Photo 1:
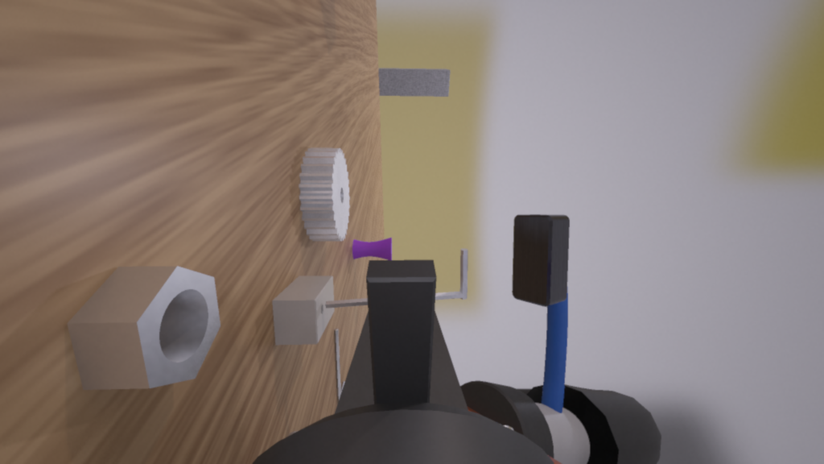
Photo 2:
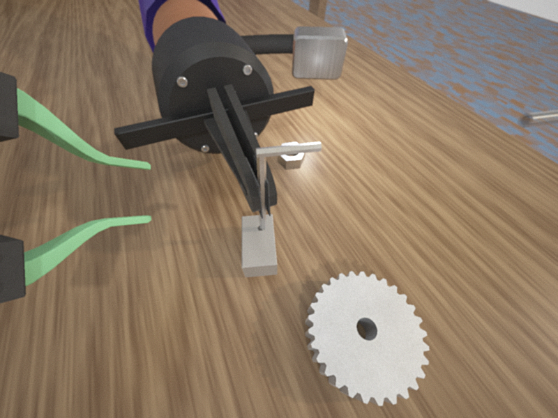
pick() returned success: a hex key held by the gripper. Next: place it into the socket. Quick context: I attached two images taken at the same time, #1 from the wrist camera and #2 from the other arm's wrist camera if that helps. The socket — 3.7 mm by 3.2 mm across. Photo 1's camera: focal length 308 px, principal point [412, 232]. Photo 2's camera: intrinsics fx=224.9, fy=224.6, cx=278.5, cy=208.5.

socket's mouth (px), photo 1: [322, 309]
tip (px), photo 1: [326, 304]
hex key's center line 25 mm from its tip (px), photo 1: [386, 300]
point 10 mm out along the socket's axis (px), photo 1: [346, 308]
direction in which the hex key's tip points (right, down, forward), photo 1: [-0.99, 0.05, -0.10]
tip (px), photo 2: [263, 227]
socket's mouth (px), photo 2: [260, 227]
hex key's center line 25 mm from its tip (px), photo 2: [262, 204]
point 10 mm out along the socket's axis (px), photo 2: [259, 218]
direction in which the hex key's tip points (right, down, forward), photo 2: [-0.05, 0.50, 0.86]
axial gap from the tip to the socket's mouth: 1 mm
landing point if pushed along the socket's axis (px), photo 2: [263, 229]
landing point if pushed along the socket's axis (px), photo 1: [322, 304]
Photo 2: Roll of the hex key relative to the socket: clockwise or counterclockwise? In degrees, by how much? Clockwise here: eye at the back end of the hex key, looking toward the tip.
Unclear from this view: somewhere between 31° clockwise and 16° counterclockwise. A closer look or another angle would help.
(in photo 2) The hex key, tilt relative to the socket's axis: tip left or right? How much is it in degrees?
2° left
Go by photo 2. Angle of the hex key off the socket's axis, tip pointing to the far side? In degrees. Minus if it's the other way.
4
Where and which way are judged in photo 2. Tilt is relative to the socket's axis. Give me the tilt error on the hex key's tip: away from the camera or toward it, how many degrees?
Away from the camera, 4°
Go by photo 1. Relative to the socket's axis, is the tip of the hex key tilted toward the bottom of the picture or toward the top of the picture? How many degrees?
4° down
